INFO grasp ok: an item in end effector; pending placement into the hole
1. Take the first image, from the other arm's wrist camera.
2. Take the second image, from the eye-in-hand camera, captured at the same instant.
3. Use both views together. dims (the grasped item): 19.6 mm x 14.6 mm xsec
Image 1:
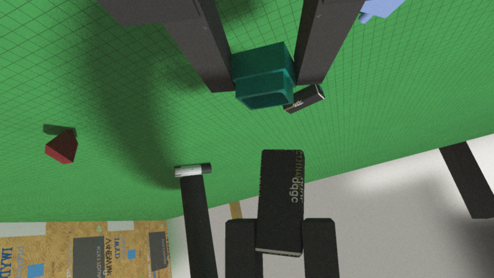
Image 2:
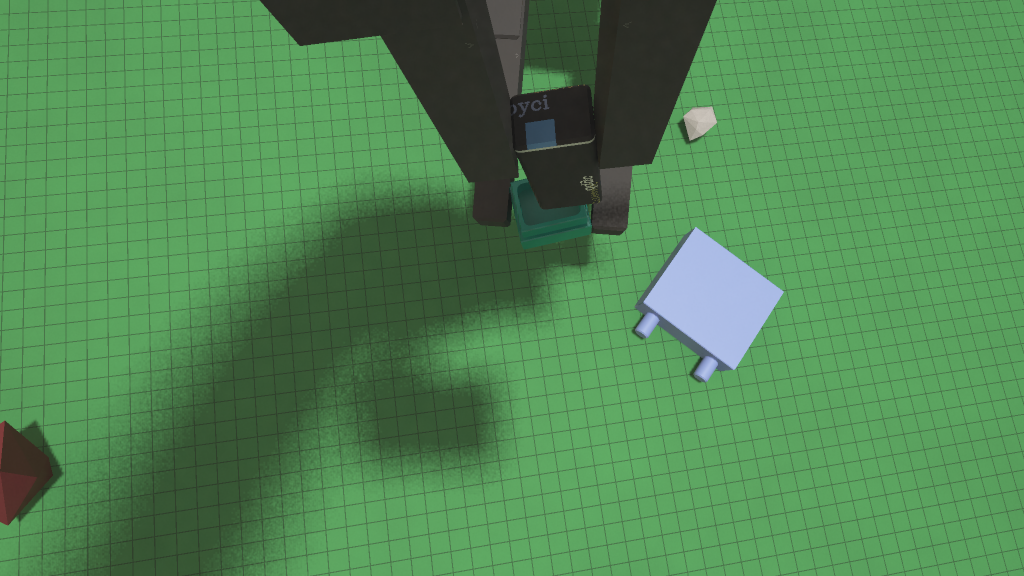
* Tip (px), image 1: [283, 152]
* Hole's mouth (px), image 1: [265, 101]
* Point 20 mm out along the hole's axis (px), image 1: [266, 139]
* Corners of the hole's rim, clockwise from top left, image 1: [239, 98], [281, 91], [290, 103], [252, 109]
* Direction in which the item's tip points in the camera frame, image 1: [0.08, -0.96, 0.28]
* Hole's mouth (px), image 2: [548, 199]
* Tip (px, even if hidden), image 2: [569, 185]
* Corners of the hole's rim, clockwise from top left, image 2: [515, 185], [572, 171], [582, 213], [524, 227]
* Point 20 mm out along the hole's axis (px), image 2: [545, 182]
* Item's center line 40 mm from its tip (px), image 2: [553, 127]
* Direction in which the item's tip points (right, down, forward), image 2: [0.19, 0.18, 0.96]
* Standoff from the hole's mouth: 26.4 mm
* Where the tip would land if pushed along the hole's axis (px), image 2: [570, 207]
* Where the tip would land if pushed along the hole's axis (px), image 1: [281, 102]

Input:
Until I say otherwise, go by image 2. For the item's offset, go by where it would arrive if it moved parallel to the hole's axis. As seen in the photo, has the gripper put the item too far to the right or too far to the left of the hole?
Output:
It has put it too far to the right.

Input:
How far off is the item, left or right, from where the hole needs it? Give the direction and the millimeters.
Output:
7.4 mm right

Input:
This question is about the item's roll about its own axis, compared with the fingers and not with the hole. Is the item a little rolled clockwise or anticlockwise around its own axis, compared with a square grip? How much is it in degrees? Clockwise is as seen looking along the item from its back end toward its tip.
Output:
0 deg

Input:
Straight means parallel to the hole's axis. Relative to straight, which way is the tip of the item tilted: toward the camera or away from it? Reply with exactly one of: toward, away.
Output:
toward

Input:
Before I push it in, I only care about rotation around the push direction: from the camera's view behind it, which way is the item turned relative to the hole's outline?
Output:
Clockwise

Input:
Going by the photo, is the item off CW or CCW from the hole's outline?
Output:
It's off 8° CW.

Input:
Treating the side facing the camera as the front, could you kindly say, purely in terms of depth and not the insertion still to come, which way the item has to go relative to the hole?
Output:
Toward the back

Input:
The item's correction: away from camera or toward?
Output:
Away from the camera.

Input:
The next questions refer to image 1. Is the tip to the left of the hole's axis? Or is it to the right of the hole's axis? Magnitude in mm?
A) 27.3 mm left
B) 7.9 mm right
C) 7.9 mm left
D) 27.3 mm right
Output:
B

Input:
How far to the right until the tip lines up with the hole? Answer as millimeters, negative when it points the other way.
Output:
-7.9

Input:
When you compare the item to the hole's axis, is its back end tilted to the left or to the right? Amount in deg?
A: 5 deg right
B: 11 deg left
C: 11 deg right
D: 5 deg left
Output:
D
